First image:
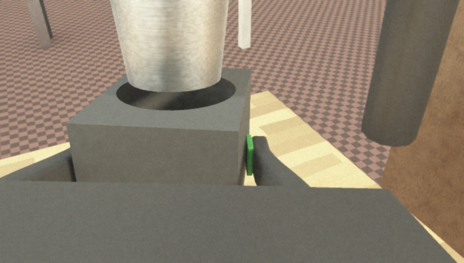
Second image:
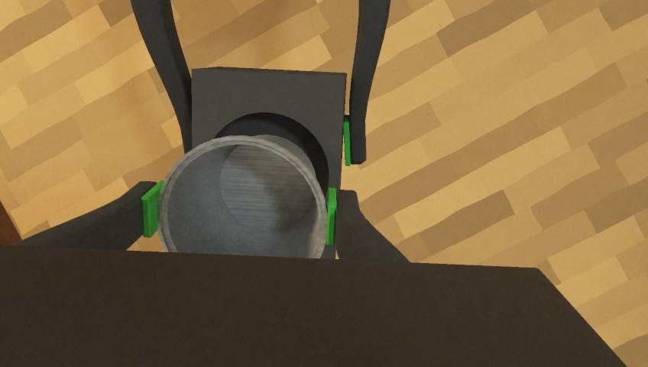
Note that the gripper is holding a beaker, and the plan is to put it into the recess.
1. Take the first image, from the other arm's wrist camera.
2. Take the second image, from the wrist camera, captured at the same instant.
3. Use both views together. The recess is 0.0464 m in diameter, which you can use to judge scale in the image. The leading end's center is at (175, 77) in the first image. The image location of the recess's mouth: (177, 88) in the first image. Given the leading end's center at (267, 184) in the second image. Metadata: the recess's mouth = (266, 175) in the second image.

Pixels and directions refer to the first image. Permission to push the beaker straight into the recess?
Yes. It's lined up and straight, so guide it straight in.
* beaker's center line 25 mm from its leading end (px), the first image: (171, 11)
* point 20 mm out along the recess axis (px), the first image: (174, 37)
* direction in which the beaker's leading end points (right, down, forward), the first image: [-0.01, 0.91, 0.41]
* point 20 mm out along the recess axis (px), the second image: (256, 188)
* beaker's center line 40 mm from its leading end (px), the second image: (245, 216)
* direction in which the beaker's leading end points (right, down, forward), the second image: [0.06, -0.23, 0.97]
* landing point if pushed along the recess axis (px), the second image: (268, 181)
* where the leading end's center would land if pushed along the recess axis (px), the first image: (175, 87)
